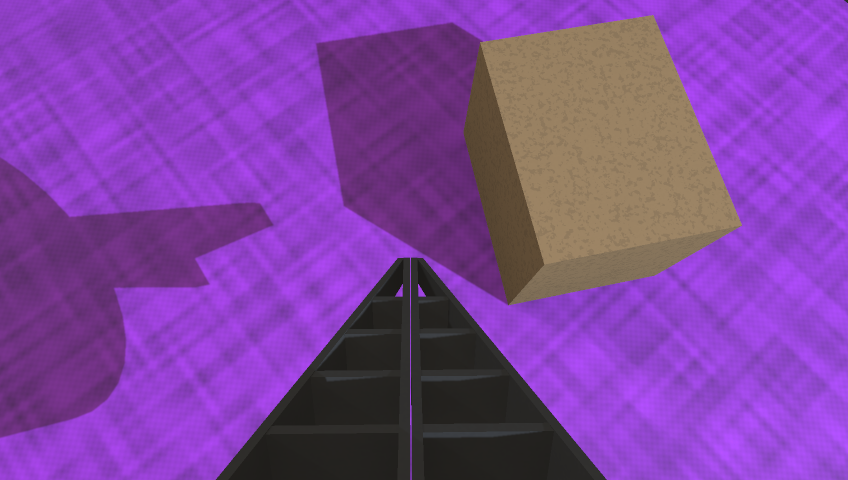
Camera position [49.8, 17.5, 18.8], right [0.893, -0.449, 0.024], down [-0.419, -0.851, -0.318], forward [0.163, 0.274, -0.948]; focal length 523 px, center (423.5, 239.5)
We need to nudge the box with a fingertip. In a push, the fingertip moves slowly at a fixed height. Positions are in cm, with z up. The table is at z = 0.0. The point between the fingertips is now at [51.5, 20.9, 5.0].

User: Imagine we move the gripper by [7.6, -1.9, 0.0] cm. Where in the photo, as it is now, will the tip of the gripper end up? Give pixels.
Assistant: [678, 213]

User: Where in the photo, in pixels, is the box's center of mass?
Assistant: [575, 170]

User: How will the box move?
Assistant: It slides, and turns counterclockwise by about 45° (seen from above).
